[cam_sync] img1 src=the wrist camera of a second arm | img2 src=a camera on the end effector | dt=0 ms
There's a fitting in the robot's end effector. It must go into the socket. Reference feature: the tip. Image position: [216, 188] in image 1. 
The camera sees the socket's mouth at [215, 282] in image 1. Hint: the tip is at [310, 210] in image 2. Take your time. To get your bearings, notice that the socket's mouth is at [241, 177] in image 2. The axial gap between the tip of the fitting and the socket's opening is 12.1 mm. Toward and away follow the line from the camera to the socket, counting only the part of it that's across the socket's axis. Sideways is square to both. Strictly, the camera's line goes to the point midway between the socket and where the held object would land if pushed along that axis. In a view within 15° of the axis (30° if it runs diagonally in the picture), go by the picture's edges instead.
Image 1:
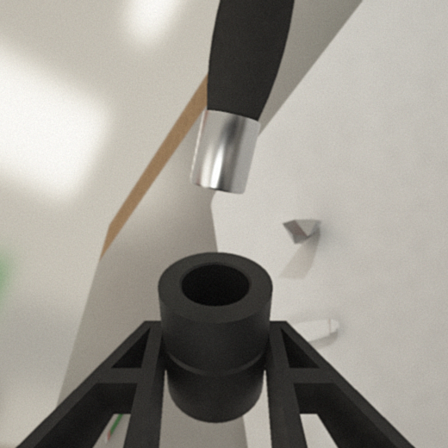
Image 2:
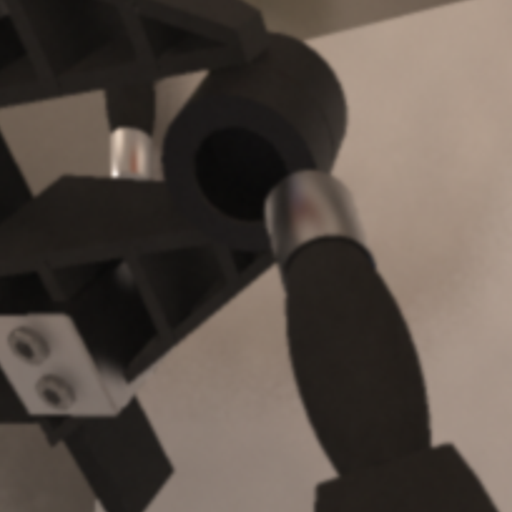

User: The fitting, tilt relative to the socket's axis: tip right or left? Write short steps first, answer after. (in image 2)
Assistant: Tip at [310, 210]
30 mm back along its center line: [365, 398]
If it were straight, that would be at [250, 361]
The difference has a component of 121.4 px right
At about 11.58 px/mm, that's 121.4 / 11.58 = 10.5 mm
Its back end leans asin(10.5 / 30) = 20° that way, so its tip points left
Answer: left
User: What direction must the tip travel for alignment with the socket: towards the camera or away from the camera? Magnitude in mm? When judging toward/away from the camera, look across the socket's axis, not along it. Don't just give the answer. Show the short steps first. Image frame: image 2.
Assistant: Image 2: tip at [310, 210], socket at [241, 177]
Image 1: tip at [216, 188], socket at [215, 282]
Let g be the gap along the axis, d the offset away from image 2's camera, and s the offset to the right in image 2
s ≈ 8.1 mm
In image 2 it looks -1.1 mm out along the axis: 0.46 g + 0.89 d - 0.06 s = -1.1
In image 1 it looks 16.1 mm out along the axis: 0.8 g - 0.4 d + 0.45 s = 16.1
Solving: g = 12.1 mm, d = -6.9 mm
Answer: 6.9 mm away
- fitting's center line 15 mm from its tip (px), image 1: [236, 97]
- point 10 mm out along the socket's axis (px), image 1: [215, 227]
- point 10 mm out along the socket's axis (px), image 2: [221, 214]
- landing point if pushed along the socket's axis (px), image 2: [328, 165]
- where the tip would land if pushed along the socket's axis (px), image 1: [216, 247]
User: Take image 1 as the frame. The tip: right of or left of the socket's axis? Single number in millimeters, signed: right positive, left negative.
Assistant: 0.2
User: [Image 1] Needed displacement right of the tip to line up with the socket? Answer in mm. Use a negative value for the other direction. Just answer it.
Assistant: -0.2
